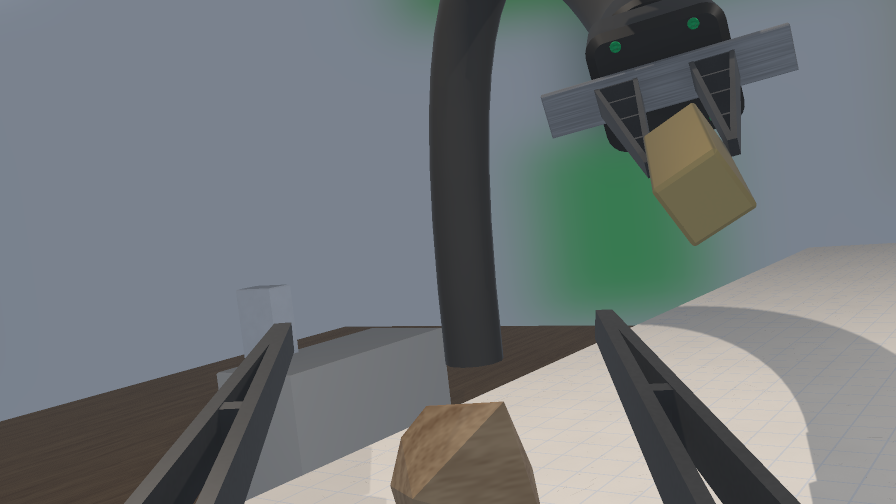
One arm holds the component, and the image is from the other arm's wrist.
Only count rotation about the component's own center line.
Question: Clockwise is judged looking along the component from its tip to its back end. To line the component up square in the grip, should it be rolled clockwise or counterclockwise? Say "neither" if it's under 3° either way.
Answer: clockwise

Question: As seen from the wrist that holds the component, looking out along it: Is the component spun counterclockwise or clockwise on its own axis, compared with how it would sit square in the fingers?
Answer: clockwise

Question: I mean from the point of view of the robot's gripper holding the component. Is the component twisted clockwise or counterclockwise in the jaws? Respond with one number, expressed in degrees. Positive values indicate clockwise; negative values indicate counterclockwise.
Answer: +21.2

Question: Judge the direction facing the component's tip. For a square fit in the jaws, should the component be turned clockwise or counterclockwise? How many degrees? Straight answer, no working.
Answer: 21.2° clockwise
